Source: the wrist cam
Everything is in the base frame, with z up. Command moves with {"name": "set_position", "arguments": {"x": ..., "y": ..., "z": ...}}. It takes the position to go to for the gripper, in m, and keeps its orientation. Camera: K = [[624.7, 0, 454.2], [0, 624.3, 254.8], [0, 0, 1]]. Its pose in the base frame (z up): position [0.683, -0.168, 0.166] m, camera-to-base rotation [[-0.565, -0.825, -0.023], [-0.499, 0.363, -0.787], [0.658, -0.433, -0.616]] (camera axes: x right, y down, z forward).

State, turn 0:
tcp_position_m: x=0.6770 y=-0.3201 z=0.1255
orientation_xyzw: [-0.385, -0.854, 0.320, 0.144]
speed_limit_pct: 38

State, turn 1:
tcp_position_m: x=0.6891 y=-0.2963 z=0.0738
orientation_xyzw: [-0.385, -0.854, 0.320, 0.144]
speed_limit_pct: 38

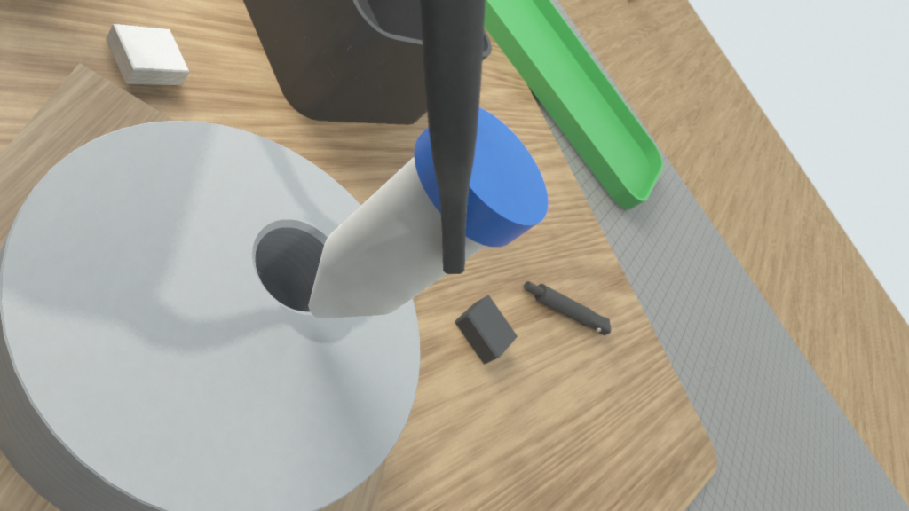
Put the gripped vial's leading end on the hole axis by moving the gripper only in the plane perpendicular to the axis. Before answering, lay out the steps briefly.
Now at x=0.6891 y=-0.2963 z=0.0738
Move by x=0.0147 y=-0.0099 z=0.0000
x: 0.6891 + 0.0147 = 0.7038
y: -0.2963 - 0.0099 = -0.3062
z: 0.0738 + 0.0000 = 0.0738
Answer: {"name": "set_position", "arguments": {"x": 0.7038, "y": -0.3062, "z": 0.0738}}
